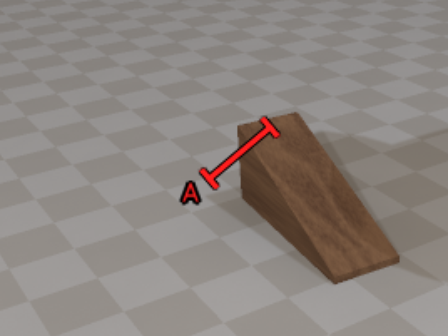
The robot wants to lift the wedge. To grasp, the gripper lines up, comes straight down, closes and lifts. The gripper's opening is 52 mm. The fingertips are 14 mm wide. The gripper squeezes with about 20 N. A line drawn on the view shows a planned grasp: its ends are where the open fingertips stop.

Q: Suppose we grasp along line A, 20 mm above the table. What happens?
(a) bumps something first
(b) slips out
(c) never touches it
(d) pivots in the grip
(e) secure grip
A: b
